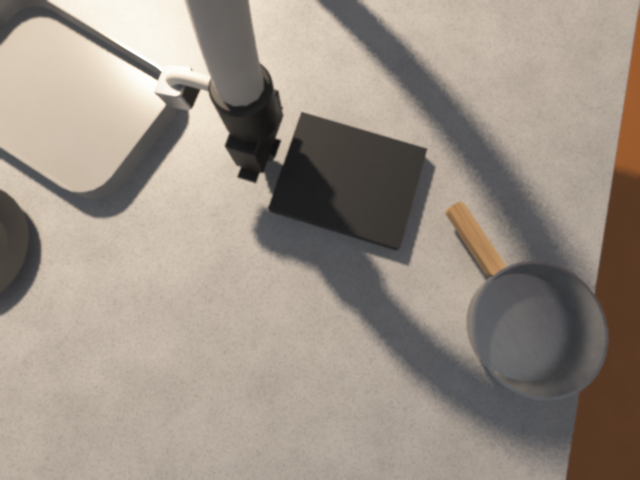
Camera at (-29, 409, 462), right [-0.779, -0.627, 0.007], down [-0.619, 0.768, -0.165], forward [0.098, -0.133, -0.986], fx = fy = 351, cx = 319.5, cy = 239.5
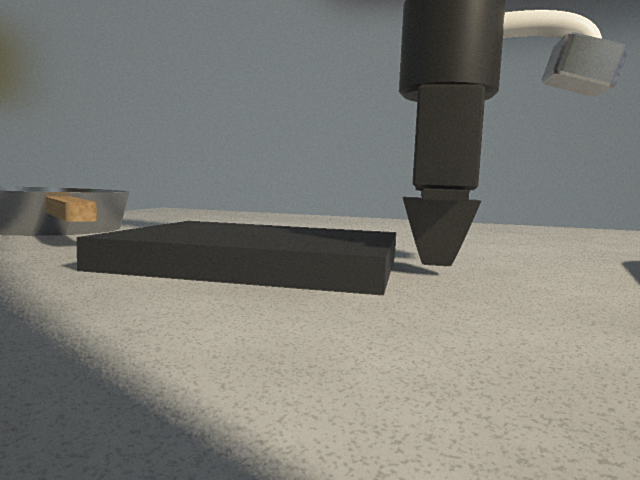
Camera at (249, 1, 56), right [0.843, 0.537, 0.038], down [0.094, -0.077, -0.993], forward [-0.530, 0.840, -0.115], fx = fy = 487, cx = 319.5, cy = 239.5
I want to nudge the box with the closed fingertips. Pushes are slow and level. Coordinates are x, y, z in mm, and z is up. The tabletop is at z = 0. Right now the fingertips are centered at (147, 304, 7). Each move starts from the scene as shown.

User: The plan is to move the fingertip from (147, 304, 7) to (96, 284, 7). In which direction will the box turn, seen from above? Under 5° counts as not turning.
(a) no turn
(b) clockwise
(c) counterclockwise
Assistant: a

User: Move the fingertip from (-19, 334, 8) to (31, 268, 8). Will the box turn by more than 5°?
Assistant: No.

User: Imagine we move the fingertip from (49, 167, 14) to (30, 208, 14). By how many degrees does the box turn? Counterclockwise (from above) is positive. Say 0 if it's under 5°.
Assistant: -6

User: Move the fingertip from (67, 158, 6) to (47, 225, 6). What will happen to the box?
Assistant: It slides along with almost no turn.

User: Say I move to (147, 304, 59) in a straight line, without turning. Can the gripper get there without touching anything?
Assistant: Yes.

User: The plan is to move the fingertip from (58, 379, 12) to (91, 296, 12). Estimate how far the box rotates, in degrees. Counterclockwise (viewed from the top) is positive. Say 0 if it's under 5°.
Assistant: -24

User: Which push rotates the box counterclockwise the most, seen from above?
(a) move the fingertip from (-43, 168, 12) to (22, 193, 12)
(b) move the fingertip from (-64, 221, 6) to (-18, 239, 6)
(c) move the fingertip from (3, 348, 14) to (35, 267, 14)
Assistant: (a)

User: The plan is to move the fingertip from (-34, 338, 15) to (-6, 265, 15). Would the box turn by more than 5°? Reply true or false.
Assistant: true

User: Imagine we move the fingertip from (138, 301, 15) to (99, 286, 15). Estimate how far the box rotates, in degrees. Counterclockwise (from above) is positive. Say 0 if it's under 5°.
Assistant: 0

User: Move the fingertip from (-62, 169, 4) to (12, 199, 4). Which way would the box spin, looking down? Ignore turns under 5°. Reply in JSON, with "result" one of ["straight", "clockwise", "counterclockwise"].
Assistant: {"result": "counterclockwise"}

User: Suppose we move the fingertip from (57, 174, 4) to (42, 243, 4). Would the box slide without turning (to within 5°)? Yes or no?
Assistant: Yes
